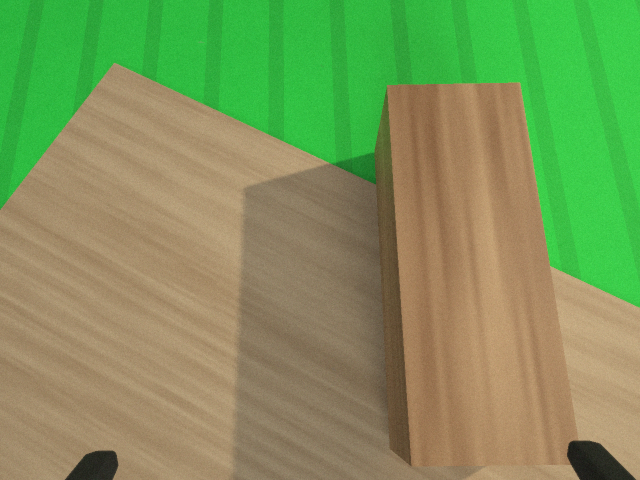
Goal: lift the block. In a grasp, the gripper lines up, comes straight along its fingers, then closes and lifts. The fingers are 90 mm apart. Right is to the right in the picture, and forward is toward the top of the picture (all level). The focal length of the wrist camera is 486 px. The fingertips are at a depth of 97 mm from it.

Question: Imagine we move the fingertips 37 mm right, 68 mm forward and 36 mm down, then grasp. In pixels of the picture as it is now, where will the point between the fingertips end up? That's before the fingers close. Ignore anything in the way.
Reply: (455, 206)

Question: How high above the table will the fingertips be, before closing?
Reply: 34 mm

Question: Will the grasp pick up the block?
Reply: Yes.

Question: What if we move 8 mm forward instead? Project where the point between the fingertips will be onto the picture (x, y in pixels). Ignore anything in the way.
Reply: (341, 413)

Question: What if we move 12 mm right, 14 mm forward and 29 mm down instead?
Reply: (383, 384)
